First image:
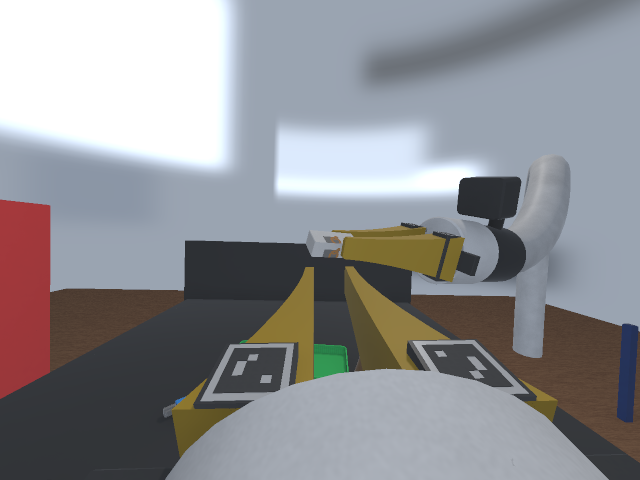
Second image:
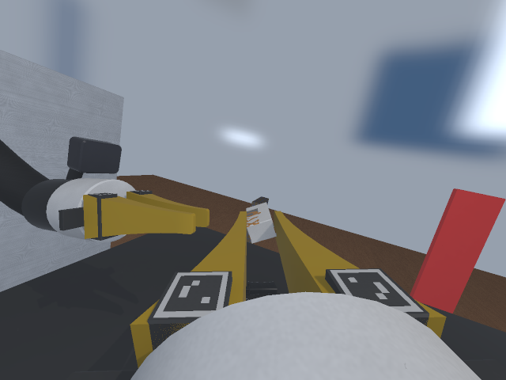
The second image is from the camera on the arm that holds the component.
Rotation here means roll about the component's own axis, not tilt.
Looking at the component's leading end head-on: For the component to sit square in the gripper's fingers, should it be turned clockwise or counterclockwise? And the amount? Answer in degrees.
17.3° counterclockwise

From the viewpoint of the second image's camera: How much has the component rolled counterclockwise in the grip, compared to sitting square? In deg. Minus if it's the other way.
17.3

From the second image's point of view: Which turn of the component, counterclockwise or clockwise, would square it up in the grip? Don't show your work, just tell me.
Clockwise

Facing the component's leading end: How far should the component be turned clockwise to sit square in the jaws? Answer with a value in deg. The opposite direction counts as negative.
-17.3
